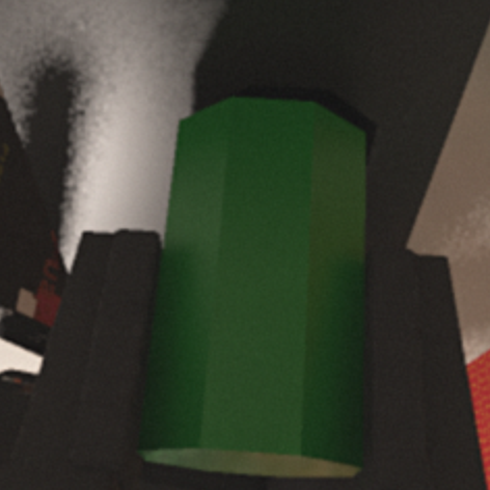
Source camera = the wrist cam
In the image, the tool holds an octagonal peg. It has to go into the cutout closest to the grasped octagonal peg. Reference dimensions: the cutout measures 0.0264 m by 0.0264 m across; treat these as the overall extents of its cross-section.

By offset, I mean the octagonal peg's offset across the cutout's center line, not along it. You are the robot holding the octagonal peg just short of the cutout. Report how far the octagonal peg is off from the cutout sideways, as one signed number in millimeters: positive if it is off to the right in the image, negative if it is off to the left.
-2.0 mm
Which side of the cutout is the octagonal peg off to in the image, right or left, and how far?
Left, 2.0 mm
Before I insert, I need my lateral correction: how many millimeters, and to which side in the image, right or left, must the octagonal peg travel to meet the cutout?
2.0 mm, right
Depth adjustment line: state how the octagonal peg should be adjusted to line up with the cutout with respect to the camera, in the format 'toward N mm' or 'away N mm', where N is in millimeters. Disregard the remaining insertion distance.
away 4.5 mm
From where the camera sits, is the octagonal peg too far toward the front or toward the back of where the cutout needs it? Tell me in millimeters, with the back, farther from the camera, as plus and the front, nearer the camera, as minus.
-4.5 mm
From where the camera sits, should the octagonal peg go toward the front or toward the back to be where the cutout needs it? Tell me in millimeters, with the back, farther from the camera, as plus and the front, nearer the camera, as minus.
+4.5 mm
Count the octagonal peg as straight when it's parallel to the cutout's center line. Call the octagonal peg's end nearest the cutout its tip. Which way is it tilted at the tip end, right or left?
right
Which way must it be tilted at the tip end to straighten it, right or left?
left
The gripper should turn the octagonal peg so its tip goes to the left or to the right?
So the tip goes to the left.
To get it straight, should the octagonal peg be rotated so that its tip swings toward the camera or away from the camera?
Away from the camera
